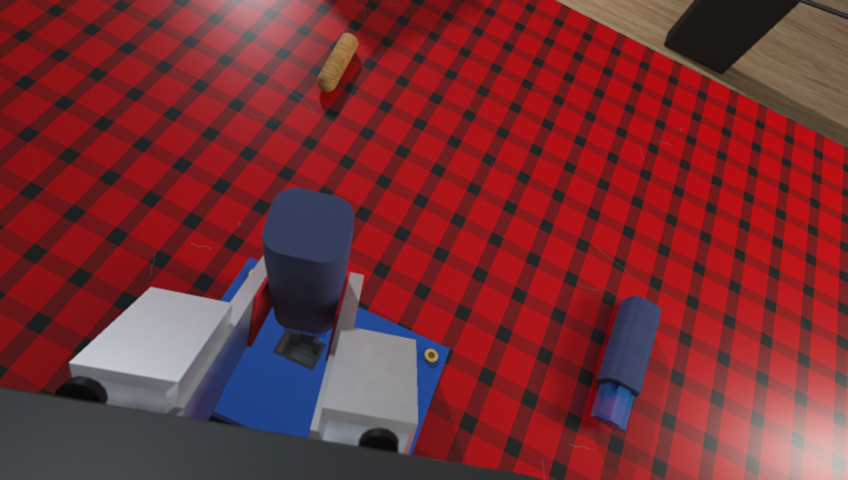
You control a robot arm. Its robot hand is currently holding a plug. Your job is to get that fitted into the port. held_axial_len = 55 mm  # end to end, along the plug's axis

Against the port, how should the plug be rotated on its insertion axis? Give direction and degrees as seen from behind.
Clockwise 14°

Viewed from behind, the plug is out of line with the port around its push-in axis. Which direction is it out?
Counterclockwise

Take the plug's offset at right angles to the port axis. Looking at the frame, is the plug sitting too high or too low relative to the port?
Too low

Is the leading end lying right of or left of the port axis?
right

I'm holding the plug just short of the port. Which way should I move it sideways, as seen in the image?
Left.
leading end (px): (308, 323)
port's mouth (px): (299, 348)
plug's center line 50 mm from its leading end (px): (309, 237)
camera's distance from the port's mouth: 16.1 cm
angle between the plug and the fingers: 52°
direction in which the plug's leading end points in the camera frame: [-0.22, 0.47, 0.85]
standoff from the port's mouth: 30.3 mm
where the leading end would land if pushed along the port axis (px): (308, 352)
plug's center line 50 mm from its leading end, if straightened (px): (309, 237)
